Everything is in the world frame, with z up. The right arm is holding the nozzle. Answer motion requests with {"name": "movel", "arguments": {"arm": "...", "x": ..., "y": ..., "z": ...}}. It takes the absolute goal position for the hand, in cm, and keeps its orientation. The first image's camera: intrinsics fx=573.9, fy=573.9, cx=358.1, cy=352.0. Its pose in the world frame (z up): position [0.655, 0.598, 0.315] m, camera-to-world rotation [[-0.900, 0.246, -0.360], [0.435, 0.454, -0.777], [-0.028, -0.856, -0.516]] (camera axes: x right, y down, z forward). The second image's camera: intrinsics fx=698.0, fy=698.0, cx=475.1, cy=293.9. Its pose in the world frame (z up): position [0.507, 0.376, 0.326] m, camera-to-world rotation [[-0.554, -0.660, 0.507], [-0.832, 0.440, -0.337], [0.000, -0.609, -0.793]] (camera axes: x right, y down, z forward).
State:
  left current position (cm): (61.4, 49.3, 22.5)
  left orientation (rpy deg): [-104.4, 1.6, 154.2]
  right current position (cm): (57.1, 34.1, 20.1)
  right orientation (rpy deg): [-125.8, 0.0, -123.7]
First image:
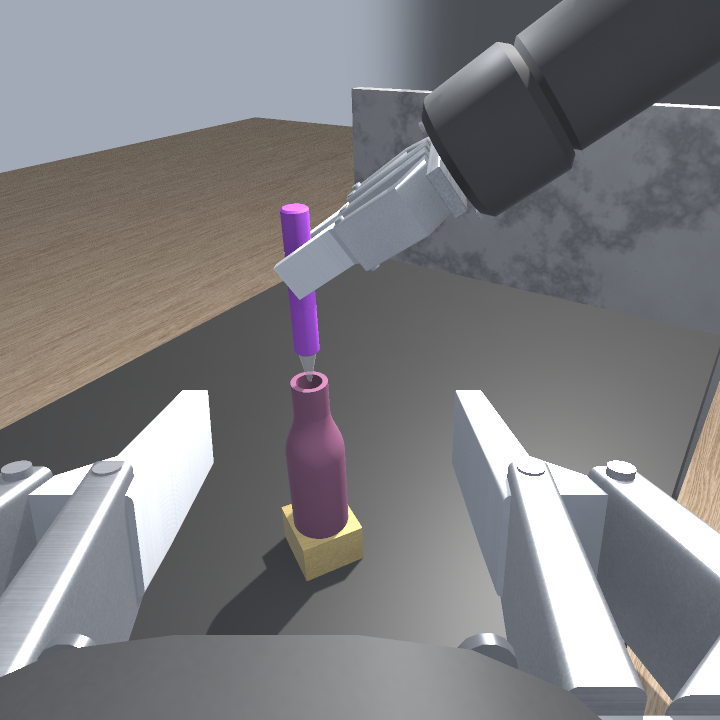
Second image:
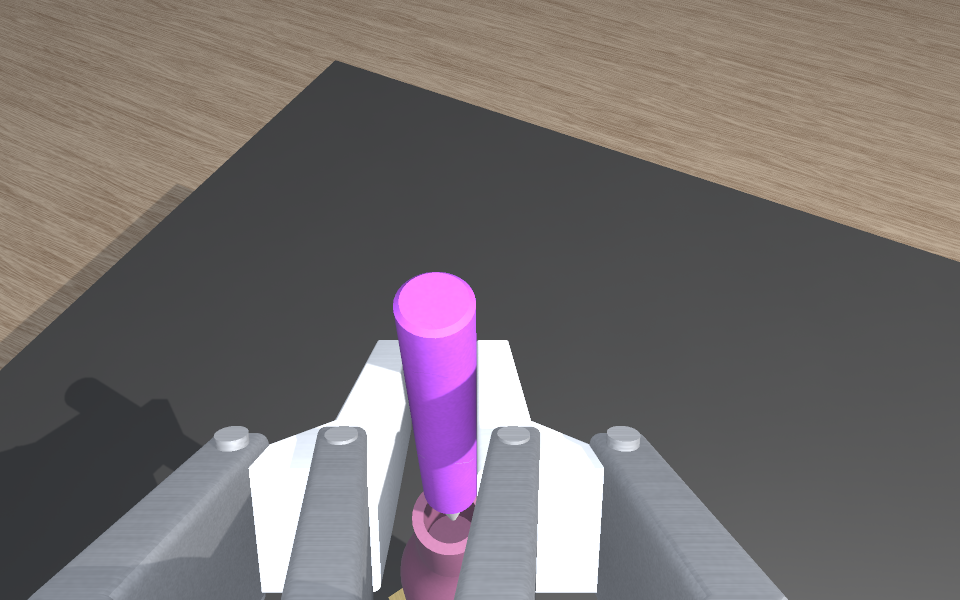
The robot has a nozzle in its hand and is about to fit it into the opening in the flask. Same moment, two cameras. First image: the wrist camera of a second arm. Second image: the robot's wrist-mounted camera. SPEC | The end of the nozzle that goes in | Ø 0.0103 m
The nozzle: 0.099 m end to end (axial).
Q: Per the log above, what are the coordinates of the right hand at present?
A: (57.1, 34.1, 20.1)
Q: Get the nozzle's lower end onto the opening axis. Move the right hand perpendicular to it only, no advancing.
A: {"name": "movel", "arguments": {"arm": "right", "x": 57.2, "y": 34.1, "z": 20.1}}
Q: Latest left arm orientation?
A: [-104.4, 1.6, 154.2]
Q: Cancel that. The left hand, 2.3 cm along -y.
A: {"name": "movel", "arguments": {"arm": "left", "x": 61.4, "y": 47.0, "z": 22.5}}
